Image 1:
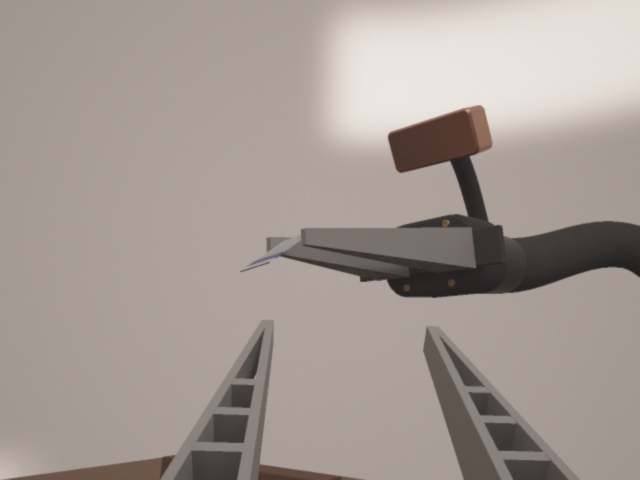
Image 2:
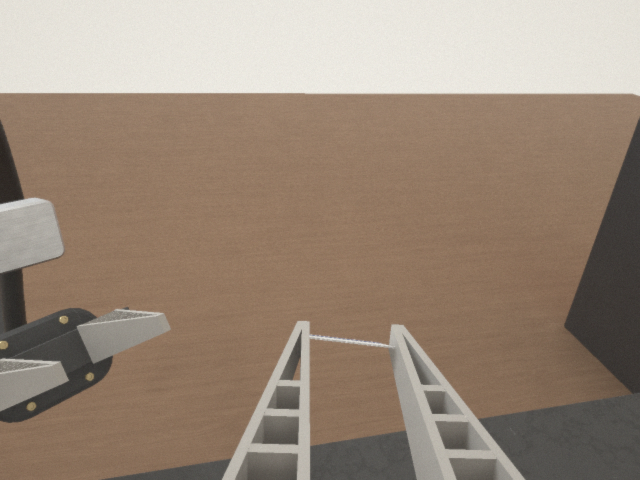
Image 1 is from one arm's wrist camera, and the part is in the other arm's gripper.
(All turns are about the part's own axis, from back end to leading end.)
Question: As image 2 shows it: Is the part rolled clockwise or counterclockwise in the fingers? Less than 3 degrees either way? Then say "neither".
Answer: Clockwise
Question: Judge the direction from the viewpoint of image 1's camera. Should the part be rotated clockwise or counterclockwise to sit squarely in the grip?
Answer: Clockwise
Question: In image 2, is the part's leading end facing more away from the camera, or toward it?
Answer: Away
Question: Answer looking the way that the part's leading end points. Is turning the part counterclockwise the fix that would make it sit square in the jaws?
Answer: Yes
